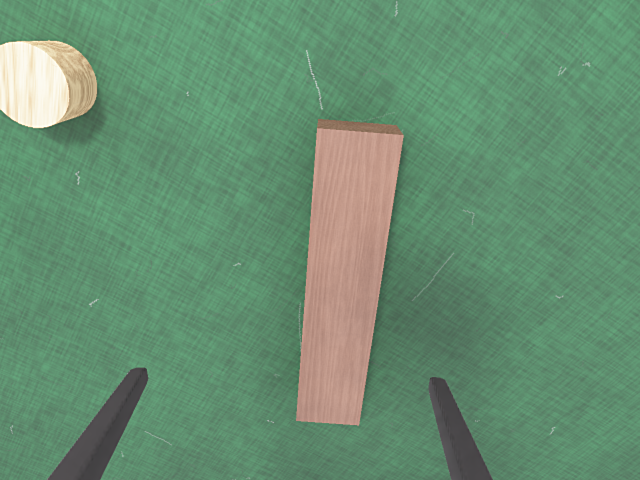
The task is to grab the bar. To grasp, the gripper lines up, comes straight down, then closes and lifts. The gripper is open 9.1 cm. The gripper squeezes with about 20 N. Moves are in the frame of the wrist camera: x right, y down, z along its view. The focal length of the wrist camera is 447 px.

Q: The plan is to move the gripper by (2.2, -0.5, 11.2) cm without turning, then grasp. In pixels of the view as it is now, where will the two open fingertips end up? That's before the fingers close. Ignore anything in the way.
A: (260, 306) and (418, 311)

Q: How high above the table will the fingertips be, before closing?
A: 3.2 cm

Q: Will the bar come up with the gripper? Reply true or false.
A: false
